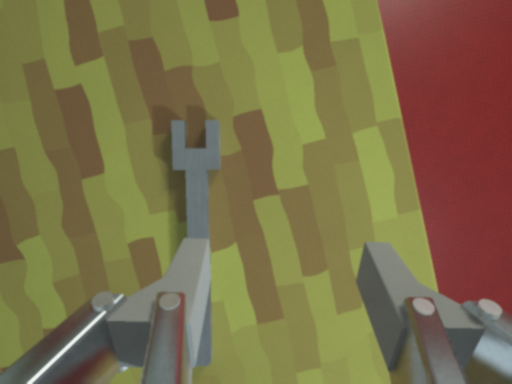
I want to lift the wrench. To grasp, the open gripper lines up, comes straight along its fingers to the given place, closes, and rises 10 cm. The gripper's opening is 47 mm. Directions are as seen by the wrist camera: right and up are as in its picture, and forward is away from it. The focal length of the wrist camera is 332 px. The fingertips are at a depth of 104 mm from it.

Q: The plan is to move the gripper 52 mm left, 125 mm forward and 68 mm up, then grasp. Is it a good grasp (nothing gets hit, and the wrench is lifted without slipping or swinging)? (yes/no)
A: yes

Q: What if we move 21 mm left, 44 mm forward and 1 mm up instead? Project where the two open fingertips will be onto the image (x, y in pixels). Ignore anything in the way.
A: [177, 236] and [282, 238]

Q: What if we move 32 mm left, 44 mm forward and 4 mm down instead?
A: [151, 249] and [256, 251]

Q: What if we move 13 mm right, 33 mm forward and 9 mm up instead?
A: [252, 222] and [366, 224]

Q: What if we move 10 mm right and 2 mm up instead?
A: [243, 253] and [392, 256]

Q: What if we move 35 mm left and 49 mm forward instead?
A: [149, 237] and [251, 239]

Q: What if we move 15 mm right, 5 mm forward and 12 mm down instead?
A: [256, 292] and [399, 295]

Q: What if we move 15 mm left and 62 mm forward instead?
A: [196, 234] and [290, 236]

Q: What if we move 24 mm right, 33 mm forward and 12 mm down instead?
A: [278, 271] and [391, 274]
